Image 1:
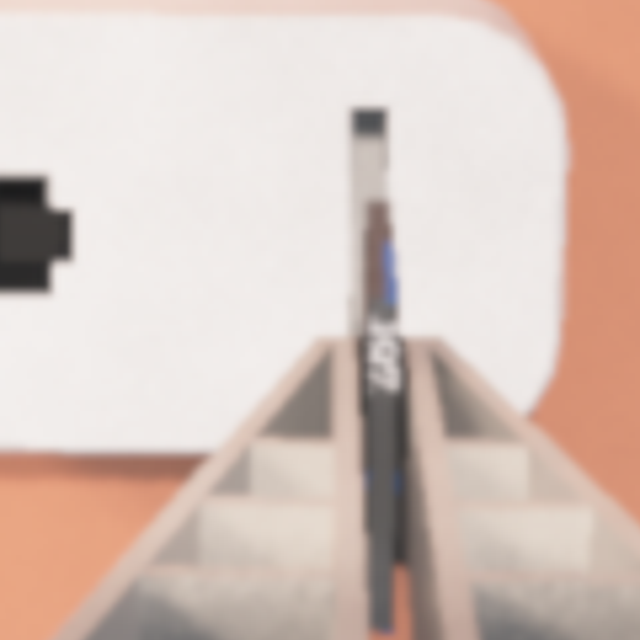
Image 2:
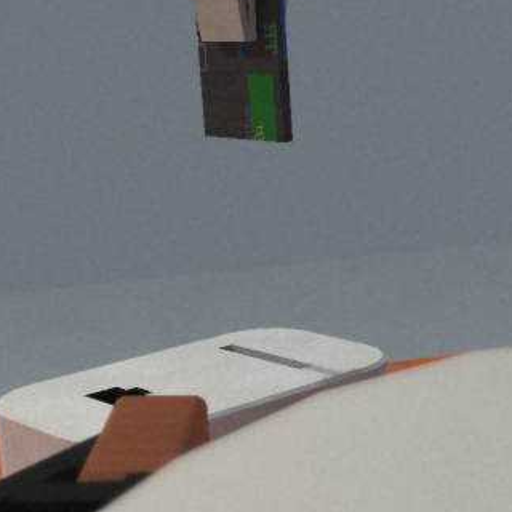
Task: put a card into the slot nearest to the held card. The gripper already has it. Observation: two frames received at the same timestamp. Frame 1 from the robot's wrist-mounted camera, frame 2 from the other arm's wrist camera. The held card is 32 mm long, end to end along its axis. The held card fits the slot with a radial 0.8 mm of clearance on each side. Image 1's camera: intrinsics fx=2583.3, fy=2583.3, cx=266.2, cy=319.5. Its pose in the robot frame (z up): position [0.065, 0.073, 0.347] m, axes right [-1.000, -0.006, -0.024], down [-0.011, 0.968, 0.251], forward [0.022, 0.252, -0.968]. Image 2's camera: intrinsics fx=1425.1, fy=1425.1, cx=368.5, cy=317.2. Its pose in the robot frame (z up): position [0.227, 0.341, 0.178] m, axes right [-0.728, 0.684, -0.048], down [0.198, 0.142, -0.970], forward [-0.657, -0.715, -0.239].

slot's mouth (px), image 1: [367, 238]
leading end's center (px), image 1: [375, 346]
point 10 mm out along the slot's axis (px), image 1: [369, 262]
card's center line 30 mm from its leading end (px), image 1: [381, 460]
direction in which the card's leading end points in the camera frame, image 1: [0.03, -0.25, 0.97]
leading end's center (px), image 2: [247, 138]
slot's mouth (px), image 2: [264, 356]
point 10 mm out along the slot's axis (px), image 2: [261, 306]
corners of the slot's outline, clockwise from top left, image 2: [217, 348], [232, 344], [314, 365], [300, 369]
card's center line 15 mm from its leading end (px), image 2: [241, 58]
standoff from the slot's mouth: 43 mm
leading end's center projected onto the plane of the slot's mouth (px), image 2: [262, 355]
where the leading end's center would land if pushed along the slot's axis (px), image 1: [367, 230]
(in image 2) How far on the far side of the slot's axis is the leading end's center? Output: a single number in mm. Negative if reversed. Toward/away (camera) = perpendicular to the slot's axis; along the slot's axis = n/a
+1
